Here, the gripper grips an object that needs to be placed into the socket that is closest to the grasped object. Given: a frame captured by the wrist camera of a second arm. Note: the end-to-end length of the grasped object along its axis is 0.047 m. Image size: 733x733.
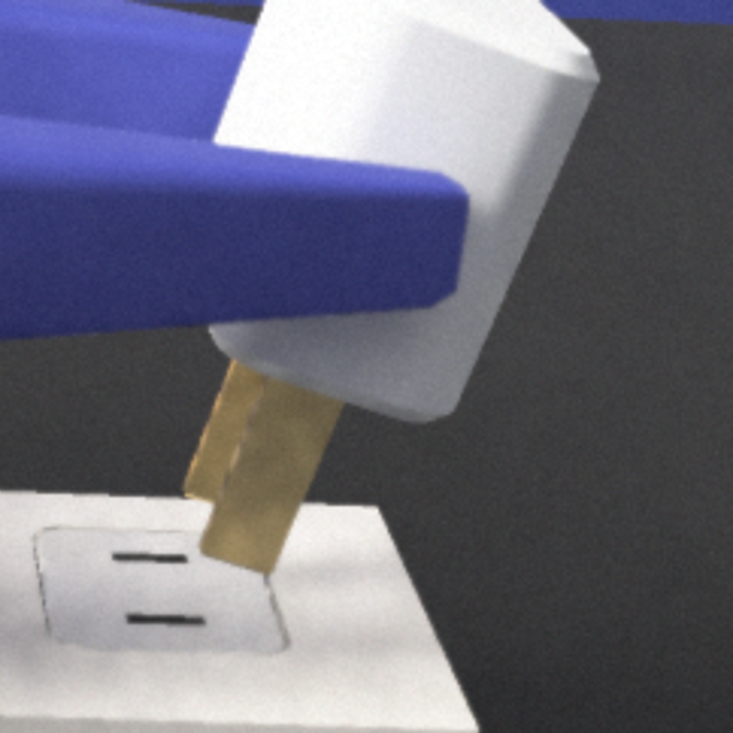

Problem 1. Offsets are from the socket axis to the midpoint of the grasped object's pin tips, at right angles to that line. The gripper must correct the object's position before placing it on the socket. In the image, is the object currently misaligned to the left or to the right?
To the right

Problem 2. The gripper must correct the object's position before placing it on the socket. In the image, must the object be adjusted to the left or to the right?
To the left

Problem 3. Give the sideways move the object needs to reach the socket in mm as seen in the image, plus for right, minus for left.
-5 mm

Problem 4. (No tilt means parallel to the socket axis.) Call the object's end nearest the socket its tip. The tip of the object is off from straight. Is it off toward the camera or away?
toward

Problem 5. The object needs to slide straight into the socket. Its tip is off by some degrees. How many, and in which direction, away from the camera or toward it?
3 degrees, toward the camera.

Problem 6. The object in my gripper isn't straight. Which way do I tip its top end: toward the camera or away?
Toward the camera.

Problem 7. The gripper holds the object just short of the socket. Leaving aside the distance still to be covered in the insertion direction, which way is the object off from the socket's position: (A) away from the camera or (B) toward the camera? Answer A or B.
B

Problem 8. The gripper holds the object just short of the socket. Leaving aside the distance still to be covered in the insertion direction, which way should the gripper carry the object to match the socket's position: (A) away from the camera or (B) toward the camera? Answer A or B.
A

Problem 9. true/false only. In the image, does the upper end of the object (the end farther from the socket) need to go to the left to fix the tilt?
true

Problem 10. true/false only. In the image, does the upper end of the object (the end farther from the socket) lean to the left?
false

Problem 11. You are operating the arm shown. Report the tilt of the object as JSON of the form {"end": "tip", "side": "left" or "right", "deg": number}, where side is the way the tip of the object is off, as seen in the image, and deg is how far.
{"end": "tip", "side": "left", "deg": 15}
